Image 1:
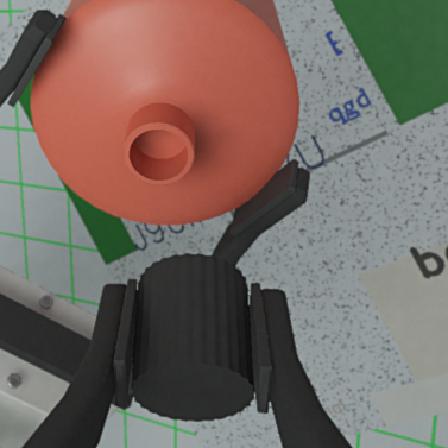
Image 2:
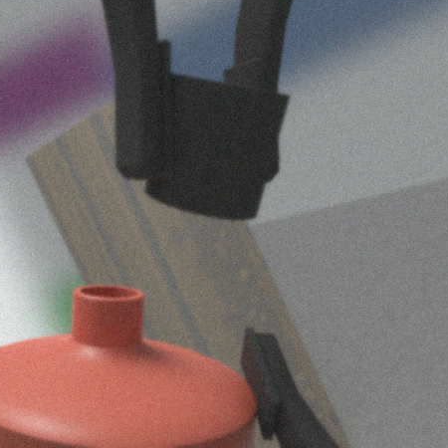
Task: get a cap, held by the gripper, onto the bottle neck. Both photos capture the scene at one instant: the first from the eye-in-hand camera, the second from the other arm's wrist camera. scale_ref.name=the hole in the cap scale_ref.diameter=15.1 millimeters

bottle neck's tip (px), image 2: (108, 291)
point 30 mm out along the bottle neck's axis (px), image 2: (115, 138)

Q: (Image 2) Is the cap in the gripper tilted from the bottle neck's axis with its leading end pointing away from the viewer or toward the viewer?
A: away

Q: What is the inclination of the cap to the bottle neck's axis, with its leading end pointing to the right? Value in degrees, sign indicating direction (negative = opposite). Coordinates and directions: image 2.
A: -10
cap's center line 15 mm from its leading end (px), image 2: (220, 117)
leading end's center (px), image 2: (199, 202)

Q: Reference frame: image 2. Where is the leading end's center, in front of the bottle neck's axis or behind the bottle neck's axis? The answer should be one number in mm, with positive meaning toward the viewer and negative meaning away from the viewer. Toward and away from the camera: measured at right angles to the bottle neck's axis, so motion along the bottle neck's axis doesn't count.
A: +8.9
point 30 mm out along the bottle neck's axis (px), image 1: (147, 249)
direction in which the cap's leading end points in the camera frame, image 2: [-0.18, 0.95, 0.27]
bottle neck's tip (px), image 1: (158, 155)
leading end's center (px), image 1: (192, 287)
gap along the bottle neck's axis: 18.7 mm
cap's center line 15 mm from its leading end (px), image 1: (192, 361)
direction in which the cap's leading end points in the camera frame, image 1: [0.06, -0.70, 0.71]
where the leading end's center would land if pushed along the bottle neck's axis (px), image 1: (194, 227)
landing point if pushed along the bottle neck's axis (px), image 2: (193, 307)
